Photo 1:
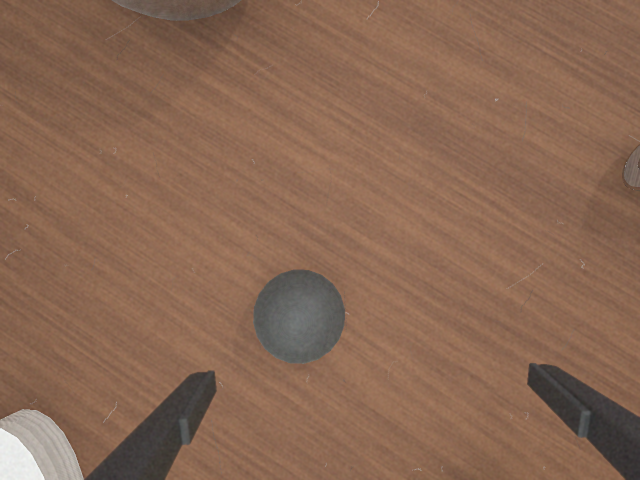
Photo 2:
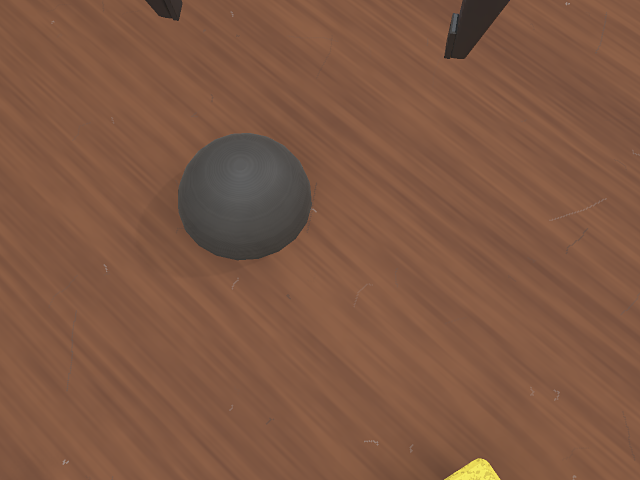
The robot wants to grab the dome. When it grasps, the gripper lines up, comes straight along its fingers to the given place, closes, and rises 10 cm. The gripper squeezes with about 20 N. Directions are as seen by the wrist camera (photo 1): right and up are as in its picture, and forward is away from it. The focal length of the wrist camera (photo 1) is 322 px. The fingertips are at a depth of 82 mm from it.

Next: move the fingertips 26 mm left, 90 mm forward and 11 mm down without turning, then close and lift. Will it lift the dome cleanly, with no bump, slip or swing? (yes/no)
no
